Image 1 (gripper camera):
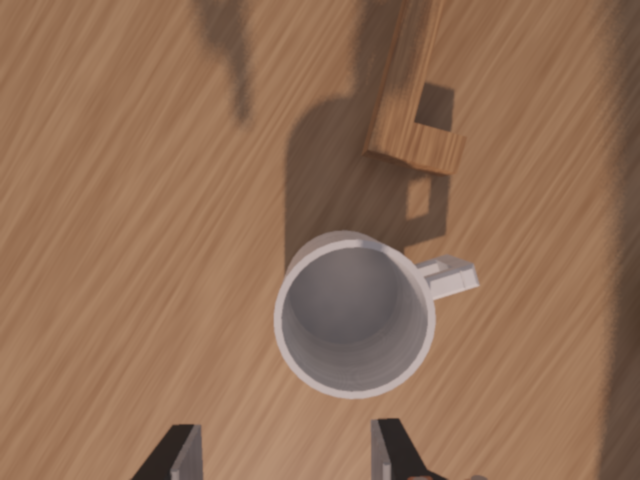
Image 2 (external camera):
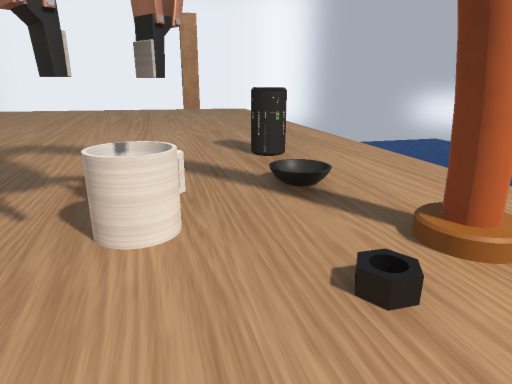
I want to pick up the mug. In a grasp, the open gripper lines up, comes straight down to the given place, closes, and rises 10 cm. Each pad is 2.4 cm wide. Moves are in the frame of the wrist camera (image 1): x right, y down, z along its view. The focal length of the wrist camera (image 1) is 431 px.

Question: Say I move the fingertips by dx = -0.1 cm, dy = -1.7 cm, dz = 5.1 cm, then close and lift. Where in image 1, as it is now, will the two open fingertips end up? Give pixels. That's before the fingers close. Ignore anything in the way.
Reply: (231, 365) and (356, 362)

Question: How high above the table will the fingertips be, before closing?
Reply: 8.2 cm

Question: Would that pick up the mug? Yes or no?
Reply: No
